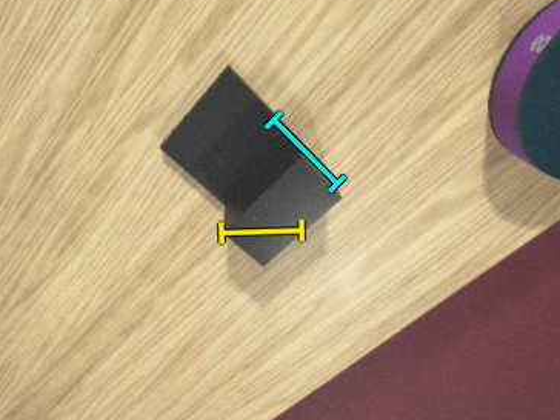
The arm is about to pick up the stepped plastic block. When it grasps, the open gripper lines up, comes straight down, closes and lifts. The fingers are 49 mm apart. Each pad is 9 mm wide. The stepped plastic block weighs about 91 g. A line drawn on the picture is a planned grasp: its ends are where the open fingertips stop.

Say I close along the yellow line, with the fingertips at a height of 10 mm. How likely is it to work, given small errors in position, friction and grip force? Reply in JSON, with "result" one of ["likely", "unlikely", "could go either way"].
{"result": "unlikely"}
